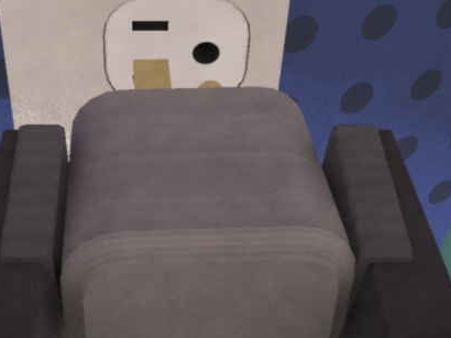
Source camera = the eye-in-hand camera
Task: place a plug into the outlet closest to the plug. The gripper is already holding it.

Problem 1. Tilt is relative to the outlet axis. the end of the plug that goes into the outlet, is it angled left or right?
left
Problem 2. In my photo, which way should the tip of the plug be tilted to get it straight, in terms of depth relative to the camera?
Toward the camera
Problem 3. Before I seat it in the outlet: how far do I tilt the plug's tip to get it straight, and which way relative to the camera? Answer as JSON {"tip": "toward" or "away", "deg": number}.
{"tip": "toward", "deg": 3.7}
